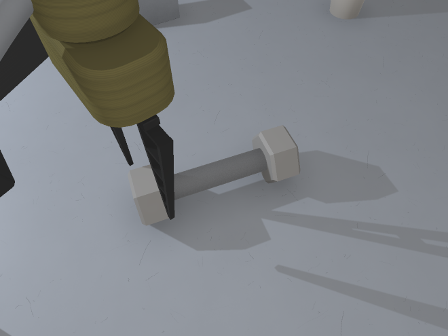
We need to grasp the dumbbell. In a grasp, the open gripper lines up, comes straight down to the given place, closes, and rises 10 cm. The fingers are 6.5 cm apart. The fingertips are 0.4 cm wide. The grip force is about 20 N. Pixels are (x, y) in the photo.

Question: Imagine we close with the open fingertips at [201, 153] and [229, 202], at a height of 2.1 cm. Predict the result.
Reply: It's held firmly, and lifts cleanly.
